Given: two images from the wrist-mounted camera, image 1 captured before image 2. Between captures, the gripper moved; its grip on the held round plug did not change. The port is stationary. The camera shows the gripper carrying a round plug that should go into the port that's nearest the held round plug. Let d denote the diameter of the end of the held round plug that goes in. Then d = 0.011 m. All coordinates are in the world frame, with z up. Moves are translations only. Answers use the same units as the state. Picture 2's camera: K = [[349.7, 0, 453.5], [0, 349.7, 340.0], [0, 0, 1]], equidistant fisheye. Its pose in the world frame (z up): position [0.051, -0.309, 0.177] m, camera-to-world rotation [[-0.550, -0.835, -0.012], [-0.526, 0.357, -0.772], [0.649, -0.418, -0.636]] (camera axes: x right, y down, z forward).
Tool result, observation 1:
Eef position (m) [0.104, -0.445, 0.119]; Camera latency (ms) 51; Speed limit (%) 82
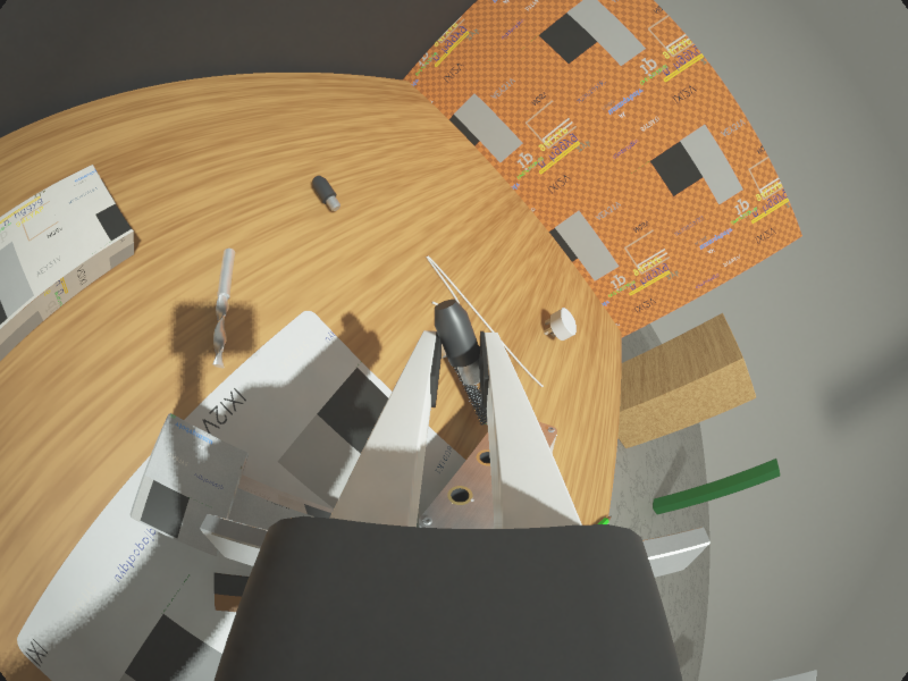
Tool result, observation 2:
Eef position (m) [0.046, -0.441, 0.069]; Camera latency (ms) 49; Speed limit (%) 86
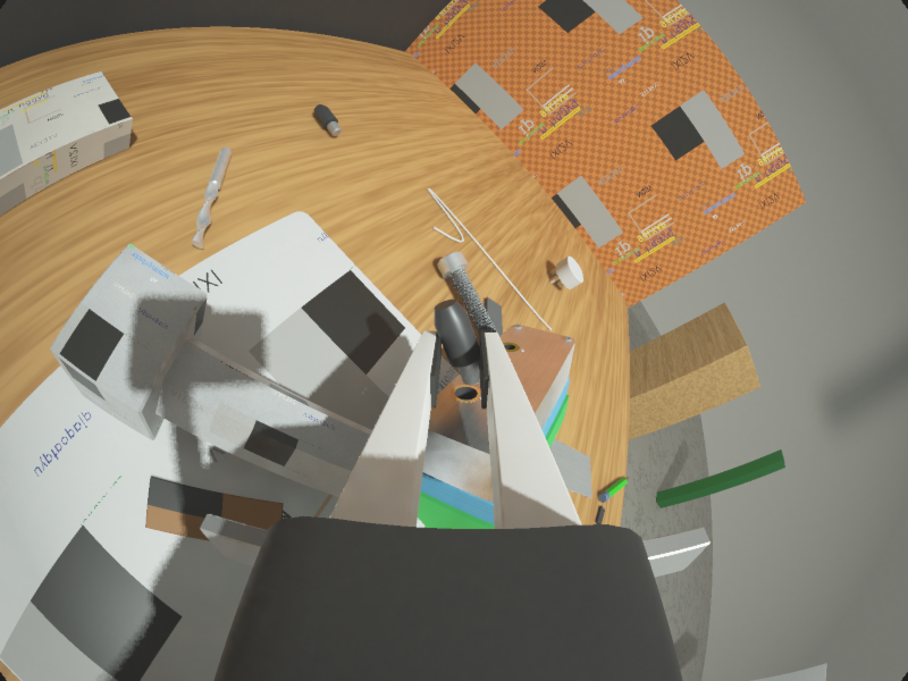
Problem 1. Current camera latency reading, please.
49 ms
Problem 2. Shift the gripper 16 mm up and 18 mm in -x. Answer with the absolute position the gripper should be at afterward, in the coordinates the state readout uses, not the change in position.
[0.028, -0.441, 0.085]
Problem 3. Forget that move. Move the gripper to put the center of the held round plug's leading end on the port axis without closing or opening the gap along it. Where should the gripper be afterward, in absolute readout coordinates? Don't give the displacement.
[0.048, -0.439, 0.067]
